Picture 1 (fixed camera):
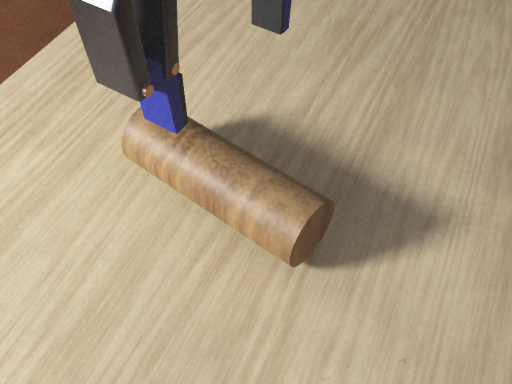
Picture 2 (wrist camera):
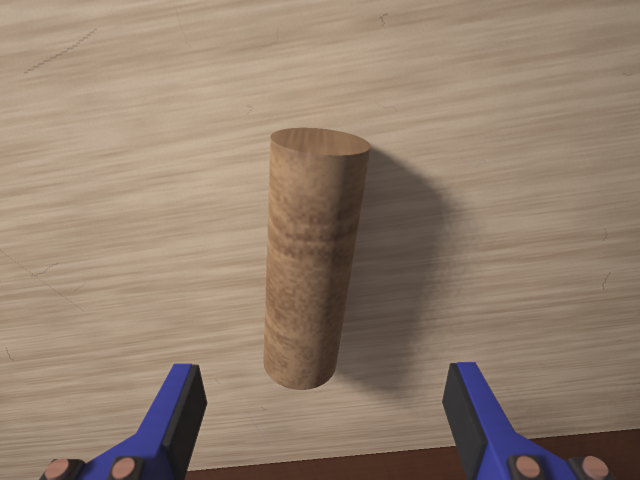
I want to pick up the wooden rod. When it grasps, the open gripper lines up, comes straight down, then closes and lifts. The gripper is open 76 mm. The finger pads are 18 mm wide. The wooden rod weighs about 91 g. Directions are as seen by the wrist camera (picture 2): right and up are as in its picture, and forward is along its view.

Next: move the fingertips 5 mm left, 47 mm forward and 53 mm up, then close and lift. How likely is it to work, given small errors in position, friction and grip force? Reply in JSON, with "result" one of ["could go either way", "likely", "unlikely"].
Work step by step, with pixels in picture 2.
Open fingertips: (224, 221) and (399, 220)
Their height above the table: 22 mm
Way in: clear.
The fingers overlap it by 18 mm from their tips.
Width at the pads: 40 mm
Once gripped, the pads press on it about 5° from head-on.
Weight: about 91 g
Center of mass: (308, 267), 25 mm horizontally from the middle of where it's gripped
The pads can hold that.
Answer: {"result": "likely"}

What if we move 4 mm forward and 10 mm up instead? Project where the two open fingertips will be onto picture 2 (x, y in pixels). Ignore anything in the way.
(207, 346) and (440, 345)
